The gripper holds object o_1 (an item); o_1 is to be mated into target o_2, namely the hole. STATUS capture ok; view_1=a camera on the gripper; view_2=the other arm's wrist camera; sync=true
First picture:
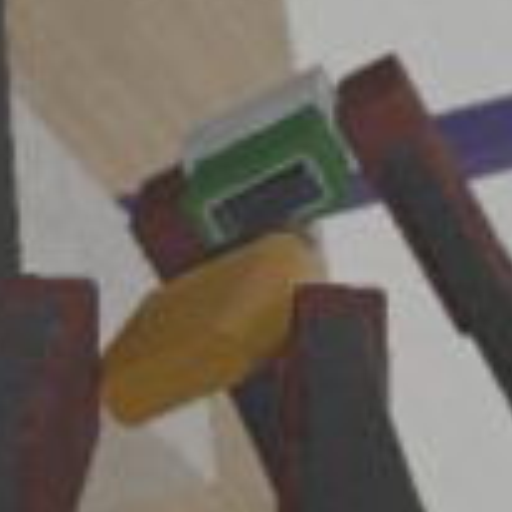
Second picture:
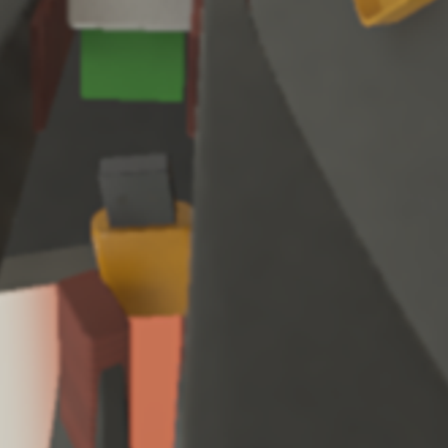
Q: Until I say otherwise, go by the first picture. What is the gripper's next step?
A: Tilt the item's rear end 9° right, pivoting on its leading end. Move the item 0.5 mm farther from the camera. Then push it straight in.
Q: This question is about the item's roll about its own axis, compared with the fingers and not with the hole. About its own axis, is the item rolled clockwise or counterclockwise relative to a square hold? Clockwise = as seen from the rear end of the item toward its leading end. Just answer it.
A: counterclockwise
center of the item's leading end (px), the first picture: (256, 249)
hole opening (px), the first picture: (266, 202)
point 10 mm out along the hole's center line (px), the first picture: (261, 234)
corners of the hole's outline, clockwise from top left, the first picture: (205, 209), (304, 158), (326, 196), (228, 246)
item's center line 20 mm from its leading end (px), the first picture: (209, 322)
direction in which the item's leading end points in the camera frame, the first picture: [0.20, -0.27, 0.94]
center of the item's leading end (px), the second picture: (134, 163)
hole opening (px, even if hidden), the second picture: (134, 85)
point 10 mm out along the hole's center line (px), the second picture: (134, 137)
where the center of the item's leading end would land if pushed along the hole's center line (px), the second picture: (134, 83)
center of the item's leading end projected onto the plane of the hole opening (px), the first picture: (264, 197)
